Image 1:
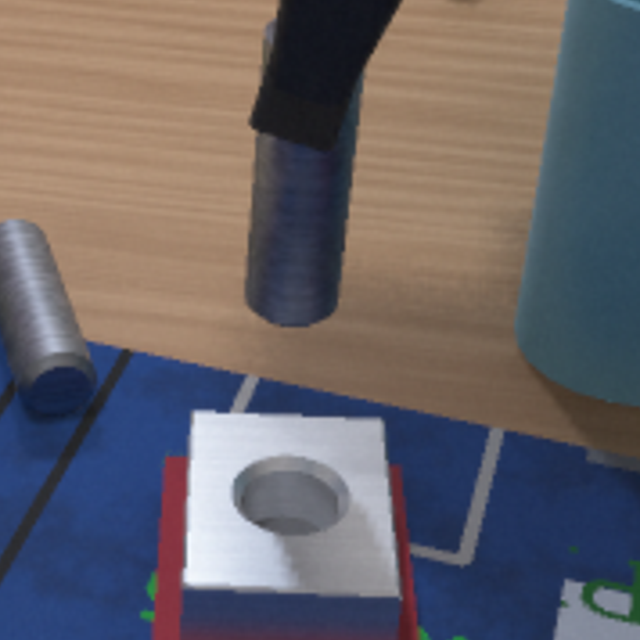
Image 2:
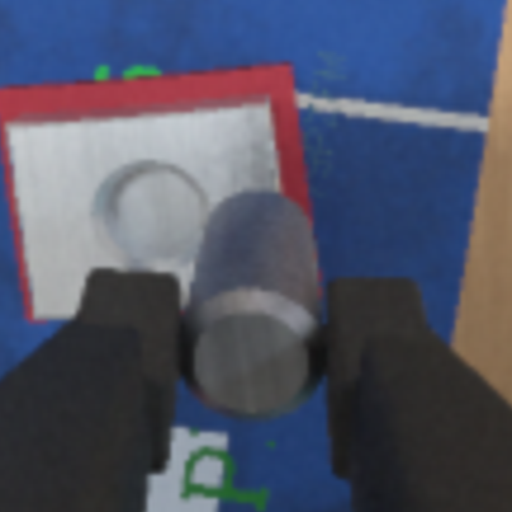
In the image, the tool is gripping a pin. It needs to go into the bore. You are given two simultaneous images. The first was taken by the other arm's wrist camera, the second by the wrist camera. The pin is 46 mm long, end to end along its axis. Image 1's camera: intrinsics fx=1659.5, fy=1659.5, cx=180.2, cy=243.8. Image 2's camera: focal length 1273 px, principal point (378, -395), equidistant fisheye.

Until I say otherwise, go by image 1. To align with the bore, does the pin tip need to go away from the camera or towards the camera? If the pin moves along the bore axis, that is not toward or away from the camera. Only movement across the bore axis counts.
Towards
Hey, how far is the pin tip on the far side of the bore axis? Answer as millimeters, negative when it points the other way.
+15.3
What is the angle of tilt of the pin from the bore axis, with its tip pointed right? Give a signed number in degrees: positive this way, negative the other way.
-1
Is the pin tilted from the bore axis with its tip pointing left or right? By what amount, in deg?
Left, 1 degree
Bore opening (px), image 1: (290, 494)
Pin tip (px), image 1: (290, 306)
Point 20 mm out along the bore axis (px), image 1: (299, 385)
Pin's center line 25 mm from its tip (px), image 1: (304, 159)
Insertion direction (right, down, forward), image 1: [-0.02, 0.84, 0.55]
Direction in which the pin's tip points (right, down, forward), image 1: [-0.04, 0.83, 0.56]
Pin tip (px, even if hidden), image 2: (258, 237)
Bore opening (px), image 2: (151, 217)
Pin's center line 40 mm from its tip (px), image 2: (252, 342)
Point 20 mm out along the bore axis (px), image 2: (138, 252)
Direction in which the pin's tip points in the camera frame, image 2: [-0.08, 0.23, 0.97]
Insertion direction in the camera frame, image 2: [-0.09, 0.25, 0.96]
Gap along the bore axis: 22.4 mm
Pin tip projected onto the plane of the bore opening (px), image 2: (259, 200)
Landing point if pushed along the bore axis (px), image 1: (281, 426)
